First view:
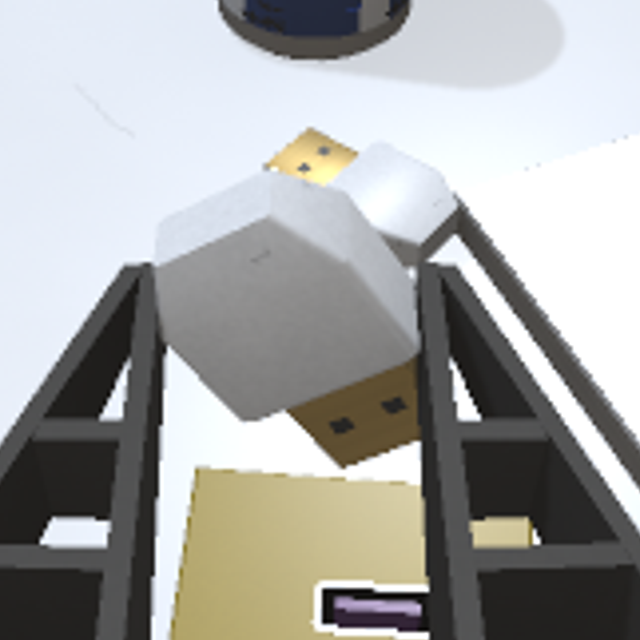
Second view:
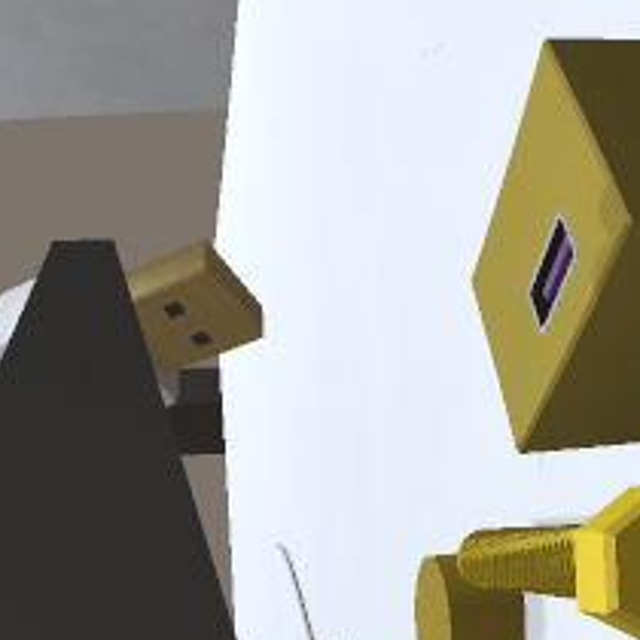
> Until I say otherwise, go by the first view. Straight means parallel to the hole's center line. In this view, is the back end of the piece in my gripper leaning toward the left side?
Yes
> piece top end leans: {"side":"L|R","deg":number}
{"side":"L","deg":32}
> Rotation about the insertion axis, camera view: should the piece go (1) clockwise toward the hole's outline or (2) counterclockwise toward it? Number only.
1
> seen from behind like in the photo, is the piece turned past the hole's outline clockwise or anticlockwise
anticlockwise
